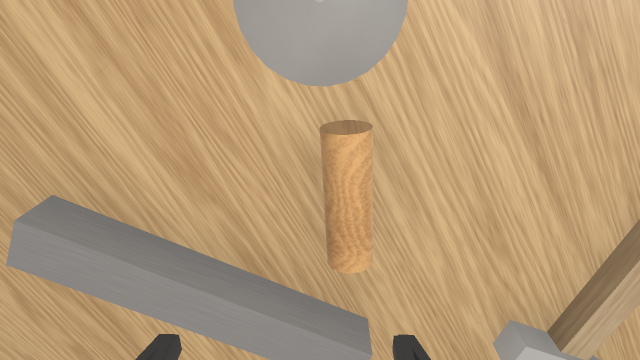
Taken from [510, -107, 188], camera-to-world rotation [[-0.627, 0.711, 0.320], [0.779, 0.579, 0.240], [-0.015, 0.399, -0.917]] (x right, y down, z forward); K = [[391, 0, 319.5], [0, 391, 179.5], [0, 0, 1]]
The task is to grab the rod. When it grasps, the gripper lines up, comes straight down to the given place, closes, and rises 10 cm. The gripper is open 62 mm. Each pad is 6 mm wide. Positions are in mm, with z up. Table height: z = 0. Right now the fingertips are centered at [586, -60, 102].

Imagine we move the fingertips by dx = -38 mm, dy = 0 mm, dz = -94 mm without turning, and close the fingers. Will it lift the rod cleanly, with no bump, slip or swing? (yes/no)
yes
